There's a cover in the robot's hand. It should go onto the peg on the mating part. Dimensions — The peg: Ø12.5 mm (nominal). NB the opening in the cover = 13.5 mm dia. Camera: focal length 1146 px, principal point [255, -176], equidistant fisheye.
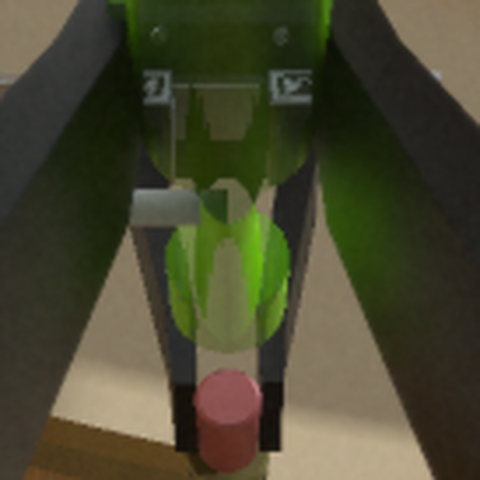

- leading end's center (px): [227, 302]
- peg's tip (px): [228, 397]
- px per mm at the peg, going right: 5.4
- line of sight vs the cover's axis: 23°
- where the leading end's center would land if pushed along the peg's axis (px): [228, 397]
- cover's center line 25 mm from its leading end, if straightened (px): [227, 229]

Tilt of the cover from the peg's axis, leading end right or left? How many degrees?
0°

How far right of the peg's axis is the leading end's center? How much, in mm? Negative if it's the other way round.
0.0
